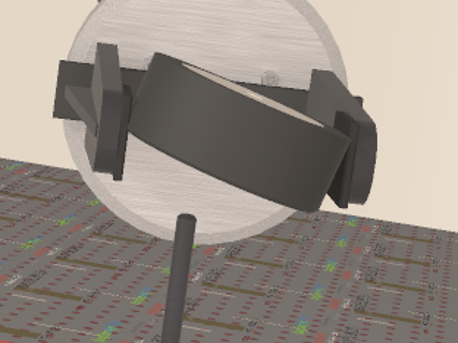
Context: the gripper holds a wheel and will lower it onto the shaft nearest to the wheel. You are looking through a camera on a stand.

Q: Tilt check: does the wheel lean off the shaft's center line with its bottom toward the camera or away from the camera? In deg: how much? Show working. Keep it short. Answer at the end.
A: If it were straight, the wheel would be seen about 81° from end-on
It's seen about 85° from end-on
Its top leans 85 - 81 = 4° away from the camera, so its bottom points toward the camera
=> 4° toward
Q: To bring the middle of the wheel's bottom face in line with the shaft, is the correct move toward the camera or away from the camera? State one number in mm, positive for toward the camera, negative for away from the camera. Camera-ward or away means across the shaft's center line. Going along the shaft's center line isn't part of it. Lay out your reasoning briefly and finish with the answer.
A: Bottom at (219, 168), shaft at (187, 214)
Gap along the axis ≈ 12.5 mm
Pushed straight on, it lands at (212, 220)
Its miss has a component of 2.2 px toward the camera
Scale that way ≈ 0.75 px/mm
Offset = 2.2 / 0.75 = 2.9 mm
=> -2.9
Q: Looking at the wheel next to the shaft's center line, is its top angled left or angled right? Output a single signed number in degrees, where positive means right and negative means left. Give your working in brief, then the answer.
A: Bottom at (219, 168)
10 mm back along its center line: (236, 130)
If it were straight, that would be at (225, 127)
The difference has a component of 12.0 px right
At about 4.27 px/mm, that's 12.0 / 4.27 = 2.8 mm
Its top leans asin(2.8 / 10) = 16° that way, so its bottom points left
=> 16
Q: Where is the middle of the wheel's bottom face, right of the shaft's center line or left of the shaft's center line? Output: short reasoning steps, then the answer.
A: Bottom at (219, 168), shaft at (187, 214)
Gap along the axis ≈ 12.5 mm
Pushed straight on, it lands at (212, 220)
Its miss has a component of 25.3 px right
Scale that way ≈ 4.21 px/mm
Offset = 25.3 / 4.21 = 6.0 mm
=> right
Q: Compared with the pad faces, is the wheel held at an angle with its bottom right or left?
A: left
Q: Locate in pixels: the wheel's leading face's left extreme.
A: (122, 125)
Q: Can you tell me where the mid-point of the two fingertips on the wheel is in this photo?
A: (236, 152)
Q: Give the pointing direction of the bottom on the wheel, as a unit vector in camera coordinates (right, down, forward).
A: [-0.40, 0.91, 0.12]
